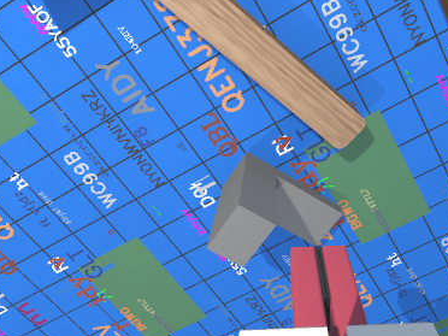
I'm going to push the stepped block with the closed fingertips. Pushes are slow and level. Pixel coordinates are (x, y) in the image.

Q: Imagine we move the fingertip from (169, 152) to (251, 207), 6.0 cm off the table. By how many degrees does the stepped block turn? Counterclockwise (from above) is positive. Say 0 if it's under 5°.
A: -18
